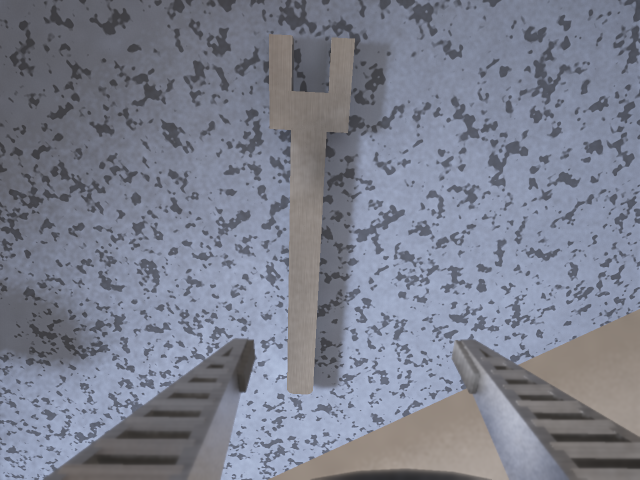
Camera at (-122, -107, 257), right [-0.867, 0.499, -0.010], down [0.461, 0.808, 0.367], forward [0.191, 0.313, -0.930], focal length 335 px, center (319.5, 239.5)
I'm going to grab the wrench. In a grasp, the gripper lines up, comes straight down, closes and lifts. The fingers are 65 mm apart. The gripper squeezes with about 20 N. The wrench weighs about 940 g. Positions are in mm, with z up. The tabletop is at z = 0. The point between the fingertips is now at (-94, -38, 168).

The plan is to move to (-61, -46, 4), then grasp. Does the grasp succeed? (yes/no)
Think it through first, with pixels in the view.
Open fingertips: (253, 220) and (335, 220)
Their height above the table: 4 mm
Way in: clear.
The fingers overlap it by 11 mm from their tips.
Width at the pads: 24 mm
Once gripped, the pads press on it head-on.
Weight: about 940 g
Center of mass: (305, 232), 9 mm horizontally from the middle of where it's gripped
The pads can hold that.
Answer: yes

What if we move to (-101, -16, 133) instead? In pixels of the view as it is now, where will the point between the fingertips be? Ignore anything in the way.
(383, 325)

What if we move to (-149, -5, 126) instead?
(488, 288)

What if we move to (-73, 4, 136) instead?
(348, 385)

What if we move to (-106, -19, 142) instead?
(395, 326)
